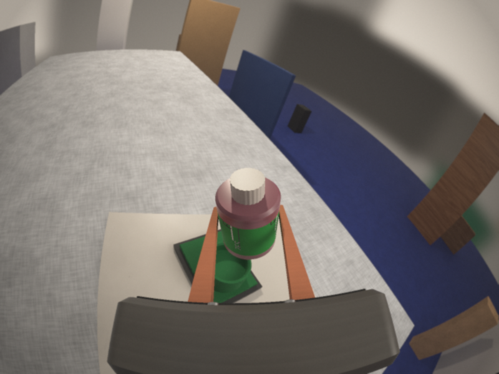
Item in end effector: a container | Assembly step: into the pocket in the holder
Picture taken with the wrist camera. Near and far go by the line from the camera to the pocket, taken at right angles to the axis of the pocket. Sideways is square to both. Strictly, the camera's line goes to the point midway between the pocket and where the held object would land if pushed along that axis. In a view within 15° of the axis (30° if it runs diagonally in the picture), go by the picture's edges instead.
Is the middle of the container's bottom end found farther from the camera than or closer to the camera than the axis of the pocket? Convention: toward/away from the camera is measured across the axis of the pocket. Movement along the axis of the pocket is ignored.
Closer
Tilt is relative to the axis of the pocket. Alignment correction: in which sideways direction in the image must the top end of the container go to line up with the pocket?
Right
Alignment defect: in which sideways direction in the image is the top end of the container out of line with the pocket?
Left
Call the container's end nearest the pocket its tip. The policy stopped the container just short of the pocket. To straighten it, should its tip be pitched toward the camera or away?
Its tip should be pitched toward the camera.
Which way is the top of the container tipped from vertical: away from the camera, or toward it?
toward
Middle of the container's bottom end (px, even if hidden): [249, 237]
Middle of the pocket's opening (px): [228, 261]
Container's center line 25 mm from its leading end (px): [248, 219]
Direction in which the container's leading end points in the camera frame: [0.02, 0.74, 0.68]
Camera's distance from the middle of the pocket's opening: 25.7 cm
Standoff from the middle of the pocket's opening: 83.5 mm
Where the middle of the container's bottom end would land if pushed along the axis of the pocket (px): [227, 276]
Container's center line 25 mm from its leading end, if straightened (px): [259, 219]
